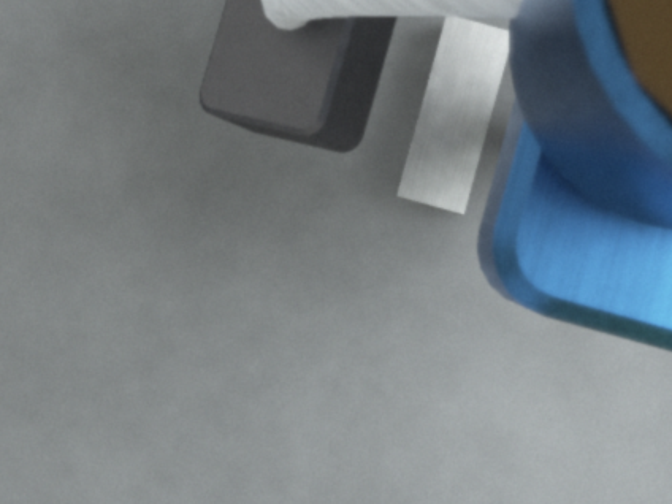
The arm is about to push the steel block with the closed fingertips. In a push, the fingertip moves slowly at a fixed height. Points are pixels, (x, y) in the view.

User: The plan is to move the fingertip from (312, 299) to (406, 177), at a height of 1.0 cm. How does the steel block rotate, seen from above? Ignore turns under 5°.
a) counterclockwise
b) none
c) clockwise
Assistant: b
